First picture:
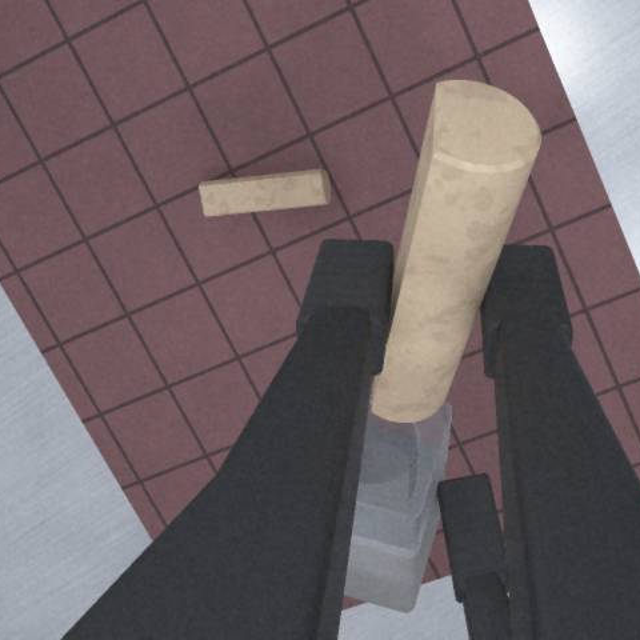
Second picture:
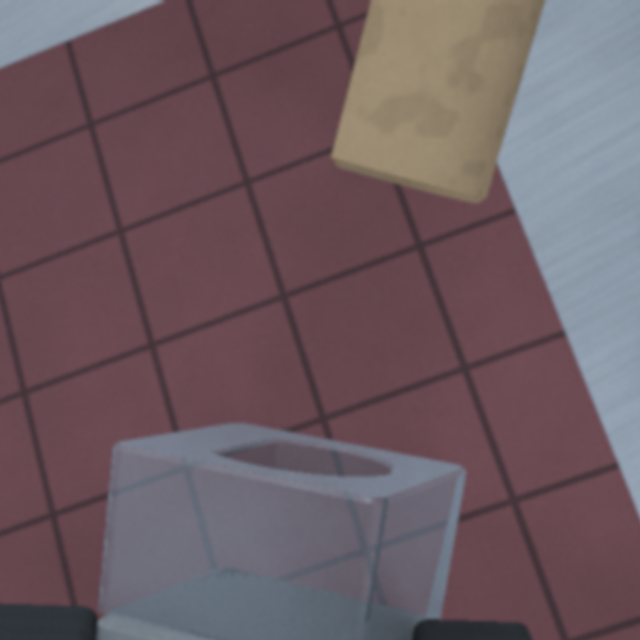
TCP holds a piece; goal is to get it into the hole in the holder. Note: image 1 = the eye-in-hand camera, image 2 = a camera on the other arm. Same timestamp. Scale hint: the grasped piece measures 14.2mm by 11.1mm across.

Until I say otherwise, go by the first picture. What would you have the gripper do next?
Tilt the piece's tail end 7 deg to the left and 4 deg away from the viewer, pivoting on its leading end. Roll it 14 deg clockwise, as seen from its tail end. Move the piece 4.5 mm to the left and 3.8 mm away from the viewer. Then slide it straight in.
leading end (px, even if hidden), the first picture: (401, 381)
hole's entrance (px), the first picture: (372, 440)
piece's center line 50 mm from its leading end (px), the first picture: (474, 121)
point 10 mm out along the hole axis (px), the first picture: (371, 407)
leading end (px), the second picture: (392, 180)
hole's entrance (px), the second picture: (299, 455)
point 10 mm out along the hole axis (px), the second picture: (315, 334)
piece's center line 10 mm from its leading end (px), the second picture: (431, 37)
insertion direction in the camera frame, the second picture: [-0.13, 0.95, 0.29]
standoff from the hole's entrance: 22.2 mm
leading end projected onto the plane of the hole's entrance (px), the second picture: (349, 470)
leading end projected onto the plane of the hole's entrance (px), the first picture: (399, 459)
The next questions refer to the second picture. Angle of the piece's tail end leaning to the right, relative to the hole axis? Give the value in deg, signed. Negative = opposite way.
7
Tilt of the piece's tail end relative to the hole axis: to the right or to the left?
right
